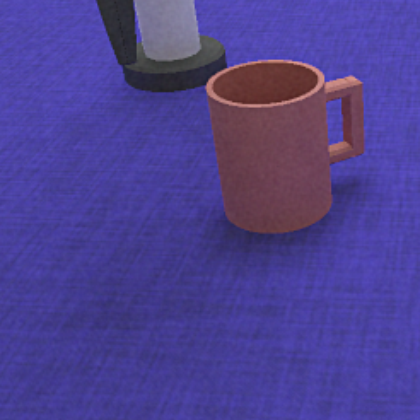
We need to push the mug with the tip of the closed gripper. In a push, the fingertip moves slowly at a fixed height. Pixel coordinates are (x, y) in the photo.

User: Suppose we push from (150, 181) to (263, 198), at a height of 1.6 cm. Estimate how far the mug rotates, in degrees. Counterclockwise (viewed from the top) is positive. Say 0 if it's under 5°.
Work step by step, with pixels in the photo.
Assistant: In the photo, it goes mostly right.
The center of mass is at (282, 150). Projected to the push's height, it's at (285, 178).
The push's line passes below the center of mass.
Pushing right, below the center of mass, turns it counterclockwise.
Answer: 37
